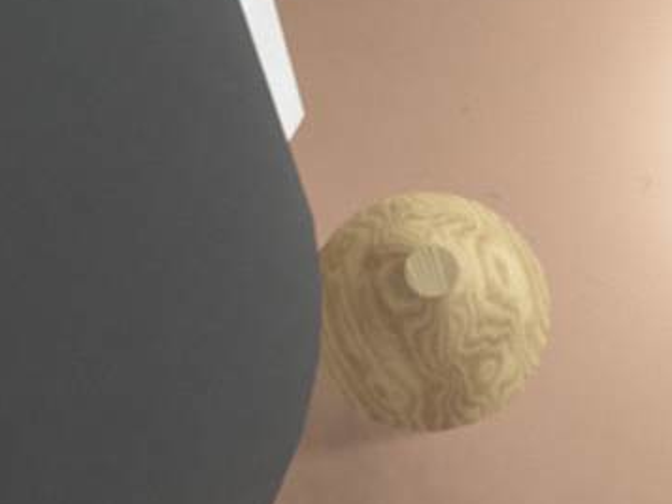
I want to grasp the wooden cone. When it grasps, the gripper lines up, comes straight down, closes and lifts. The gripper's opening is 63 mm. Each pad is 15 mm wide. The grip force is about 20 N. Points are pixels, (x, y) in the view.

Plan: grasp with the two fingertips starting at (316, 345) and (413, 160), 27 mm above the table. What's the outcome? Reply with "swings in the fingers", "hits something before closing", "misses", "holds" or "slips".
slips
